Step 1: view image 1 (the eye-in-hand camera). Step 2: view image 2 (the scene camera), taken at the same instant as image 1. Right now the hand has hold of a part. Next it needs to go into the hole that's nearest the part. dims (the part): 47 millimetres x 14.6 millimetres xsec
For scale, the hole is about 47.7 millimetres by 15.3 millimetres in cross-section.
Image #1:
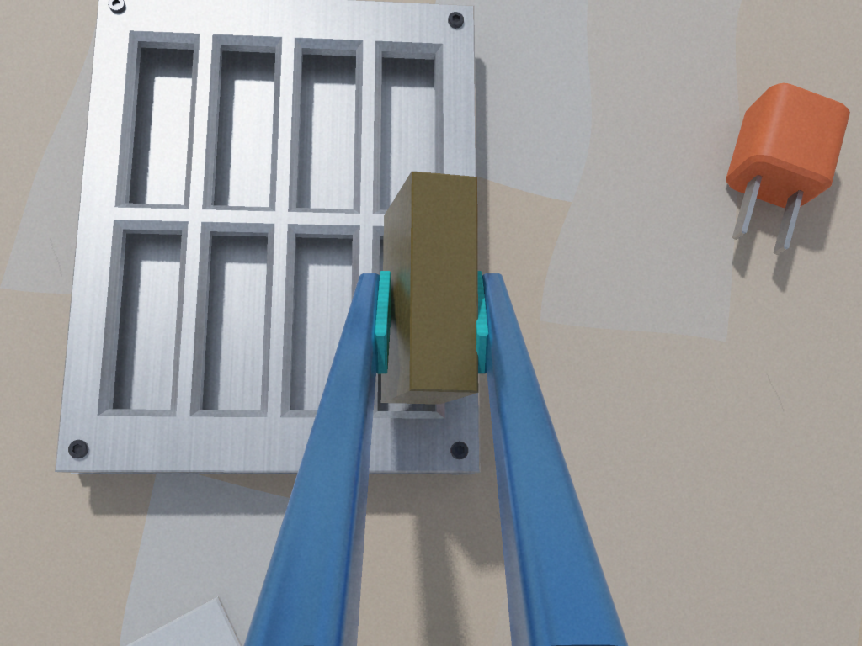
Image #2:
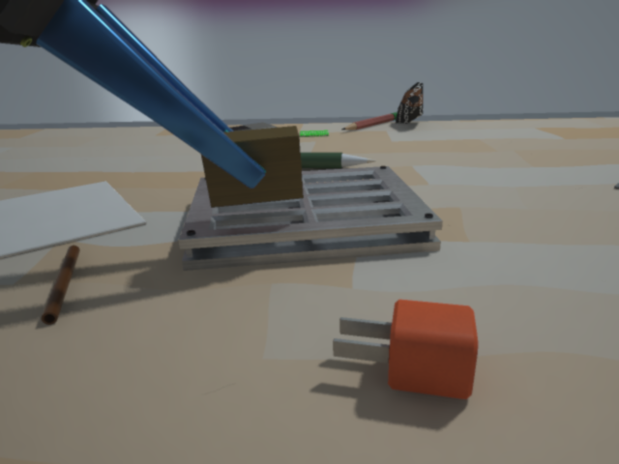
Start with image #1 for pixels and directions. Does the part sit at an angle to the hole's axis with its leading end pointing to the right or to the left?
Left

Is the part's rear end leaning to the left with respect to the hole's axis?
No

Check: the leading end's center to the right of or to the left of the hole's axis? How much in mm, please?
Right, 0.2 mm

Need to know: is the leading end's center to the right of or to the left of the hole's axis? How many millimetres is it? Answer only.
Right, 0.2 mm

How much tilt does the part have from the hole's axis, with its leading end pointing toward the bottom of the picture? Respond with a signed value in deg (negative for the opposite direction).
-2

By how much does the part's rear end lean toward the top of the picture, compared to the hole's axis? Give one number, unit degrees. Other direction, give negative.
-2

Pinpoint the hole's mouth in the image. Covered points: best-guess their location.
(407, 320)

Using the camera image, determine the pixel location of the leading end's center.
(411, 309)

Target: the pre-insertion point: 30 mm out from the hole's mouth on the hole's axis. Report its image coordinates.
(414, 292)

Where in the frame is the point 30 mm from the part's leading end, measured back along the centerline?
(440, 283)

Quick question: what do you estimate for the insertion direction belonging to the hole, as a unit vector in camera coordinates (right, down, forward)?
[-0.08, 0.21, 0.97]

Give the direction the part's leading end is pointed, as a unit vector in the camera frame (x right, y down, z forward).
[-0.23, 0.17, 0.96]

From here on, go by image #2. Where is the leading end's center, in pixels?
(257, 196)

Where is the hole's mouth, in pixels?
(259, 219)

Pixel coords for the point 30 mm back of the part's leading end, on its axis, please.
(250, 142)

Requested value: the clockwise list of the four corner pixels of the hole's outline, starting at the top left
(214, 217), (302, 211), (305, 221), (212, 228)

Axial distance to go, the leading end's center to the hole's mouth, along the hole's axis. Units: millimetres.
12.7 mm

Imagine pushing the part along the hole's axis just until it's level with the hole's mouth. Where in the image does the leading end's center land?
(259, 219)

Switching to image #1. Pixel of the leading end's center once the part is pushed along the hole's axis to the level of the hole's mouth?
(408, 320)
